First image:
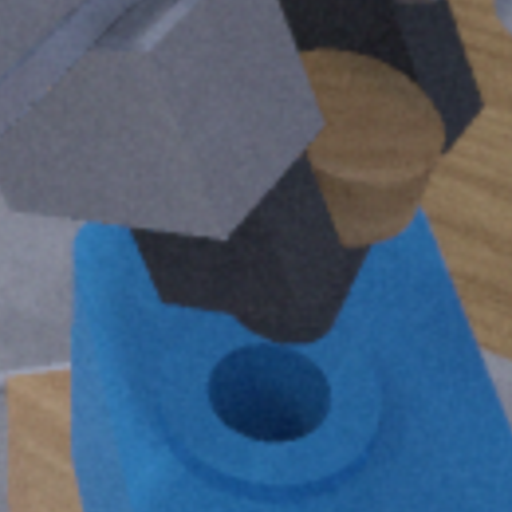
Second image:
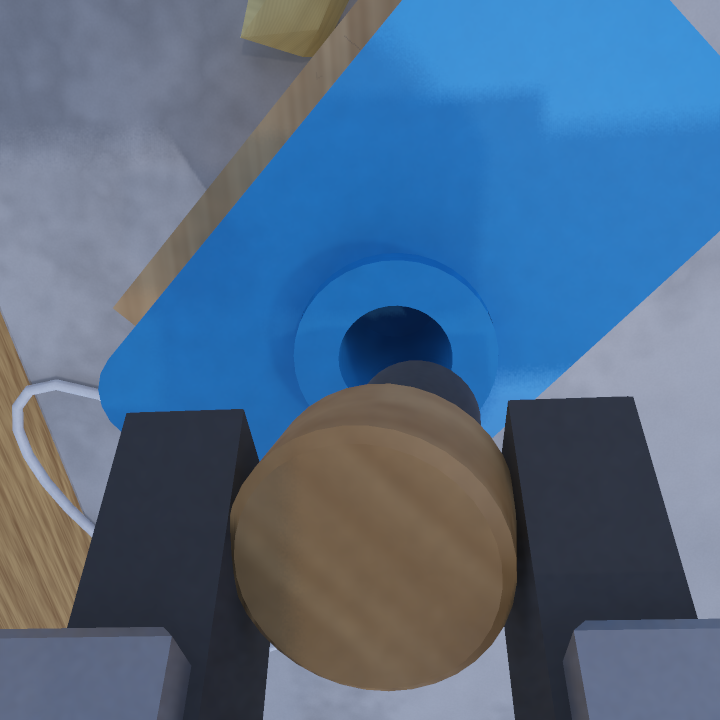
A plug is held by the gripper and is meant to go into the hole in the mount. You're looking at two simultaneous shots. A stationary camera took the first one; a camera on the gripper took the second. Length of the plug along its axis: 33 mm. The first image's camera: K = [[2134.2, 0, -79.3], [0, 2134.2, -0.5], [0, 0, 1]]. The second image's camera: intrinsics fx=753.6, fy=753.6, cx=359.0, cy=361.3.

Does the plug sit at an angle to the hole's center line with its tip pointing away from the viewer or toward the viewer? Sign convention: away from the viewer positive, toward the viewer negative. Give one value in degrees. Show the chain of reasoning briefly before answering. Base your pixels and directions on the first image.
Tip at (280, 301)
30 mm back along its center line: (345, 128)
If it were straight, that would be at (299, 133)
The difference has a component of 14.1 px away from the viewer
At about 6.14 px/mm, that's 14.1 / 6.14 = 2.3 mm
Its rear end leans asin(2.3 / 30) = 4° that way, so its tip points toward the viewer
Final answer: -4
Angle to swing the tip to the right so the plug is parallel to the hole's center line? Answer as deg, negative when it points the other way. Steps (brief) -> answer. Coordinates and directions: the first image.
Tip at (280, 301)
30 mm back along its center line: (345, 128)
If it were straight, that would be at (299, 133)
The difference has a component of 45.1 px to the right
At about 8.8 px/mm, that's 45.1 / 8.8 = 5.1 mm
Its rear end leans asin(5.1 / 30) = 10° that way, so its tip points to the left
Final answer: 10
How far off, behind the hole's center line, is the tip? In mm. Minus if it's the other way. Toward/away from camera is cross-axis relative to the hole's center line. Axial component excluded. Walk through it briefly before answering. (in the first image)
The first image: tip at (280, 301), hole at (269, 392)
The second image: tip at (418, 420), hole at (395, 360)
Let g be the gap along the axis, d the offset away from the first image's camera, and s the offset to the right in the first image
s ≈ 0.0 mm
In the first image it looks 11.3 mm out along the axis: 0.61 g + 0.79 d = 11.3
In the second image it looks 2.6 mm across the axis (right is positive): -0.88 d - 0.48 s = 2.6
Solving: g = 22.4 mm, d = -3.0 mm
Final answer: -3.0
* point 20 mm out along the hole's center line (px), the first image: (280, 294)
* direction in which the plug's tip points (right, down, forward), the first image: [-0.14, 0.76, 0.63]
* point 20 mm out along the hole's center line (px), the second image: (395, 422)
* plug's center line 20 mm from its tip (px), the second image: (391, 494)
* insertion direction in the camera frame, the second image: [0.04, -0.37, 0.93]
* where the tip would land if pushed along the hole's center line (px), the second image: (413, 350)
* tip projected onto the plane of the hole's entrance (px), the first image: (267, 410)
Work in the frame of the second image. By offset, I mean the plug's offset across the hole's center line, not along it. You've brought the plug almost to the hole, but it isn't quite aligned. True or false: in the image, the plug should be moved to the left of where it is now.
True
